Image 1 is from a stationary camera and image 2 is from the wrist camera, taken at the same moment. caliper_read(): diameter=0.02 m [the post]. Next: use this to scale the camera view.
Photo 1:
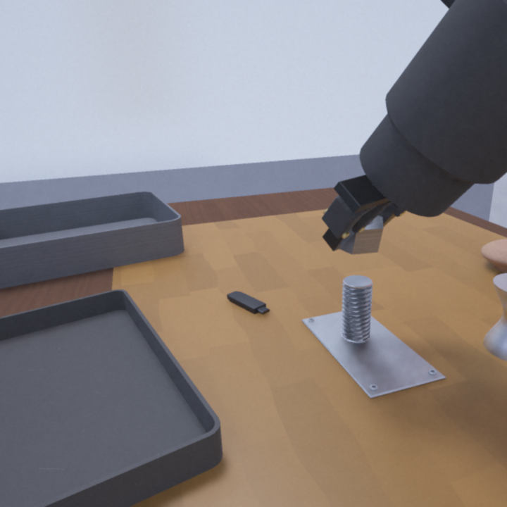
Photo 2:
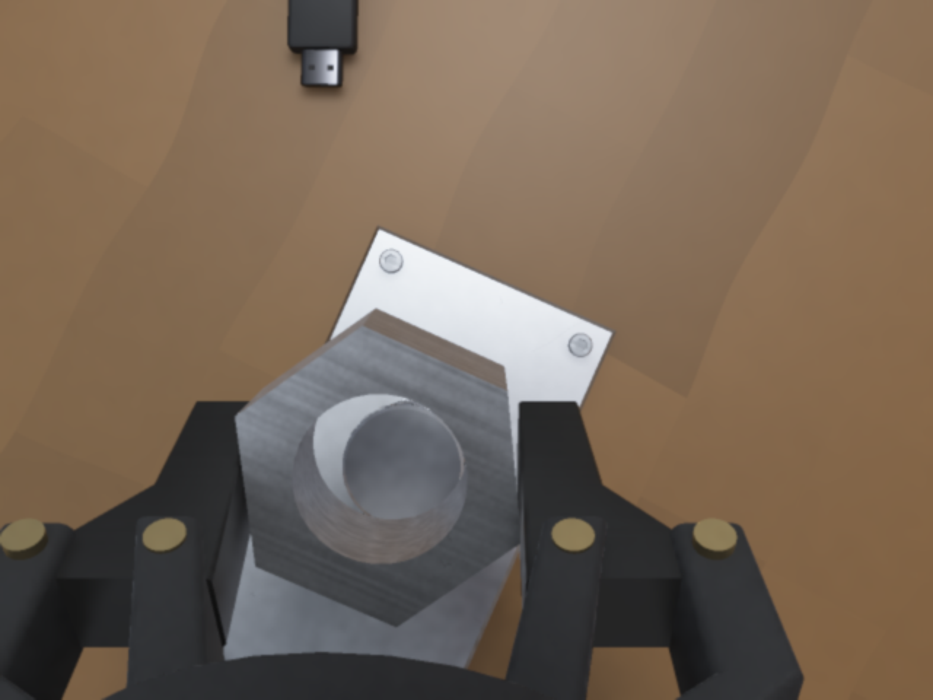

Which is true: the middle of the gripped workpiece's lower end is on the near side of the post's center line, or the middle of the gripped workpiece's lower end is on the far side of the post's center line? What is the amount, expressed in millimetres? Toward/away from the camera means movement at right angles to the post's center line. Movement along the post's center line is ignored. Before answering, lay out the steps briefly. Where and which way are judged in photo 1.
Leading end at (352, 242), post at (357, 280)
Gap along the axis ≈ 25.8 mm
Pushed straight on, it lands at (351, 278)
Its miss has a component of 1.9 px to the far side
Scale that way ≈ 0.6 px/mm
Offset = 1.9 / 0.6 = 3.2 mm
So: Far side, 3.2 mm
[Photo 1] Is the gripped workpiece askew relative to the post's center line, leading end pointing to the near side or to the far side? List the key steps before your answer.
If it were straight, the gripped workpiece would be seen about 71° from end-on
It's seen about 65° from end-on
Its back end leans 71 - 65 = 6° to the near side, so its leading end points to the far side
So: Far side
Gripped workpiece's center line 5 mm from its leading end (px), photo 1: (354, 235)
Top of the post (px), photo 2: (402, 466)
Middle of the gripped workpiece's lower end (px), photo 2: (391, 444)
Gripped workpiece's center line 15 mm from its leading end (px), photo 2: (381, 475)
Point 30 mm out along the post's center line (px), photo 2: (387, 487)
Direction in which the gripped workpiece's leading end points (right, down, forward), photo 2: [0.00, -0.17, 0.99]
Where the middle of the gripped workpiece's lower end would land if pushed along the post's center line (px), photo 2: (404, 433)
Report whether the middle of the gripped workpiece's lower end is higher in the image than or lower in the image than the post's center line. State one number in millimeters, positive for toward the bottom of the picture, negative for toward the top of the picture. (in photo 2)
-5.3
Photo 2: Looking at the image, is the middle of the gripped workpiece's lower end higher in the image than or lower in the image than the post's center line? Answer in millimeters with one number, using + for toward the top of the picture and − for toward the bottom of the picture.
5.3
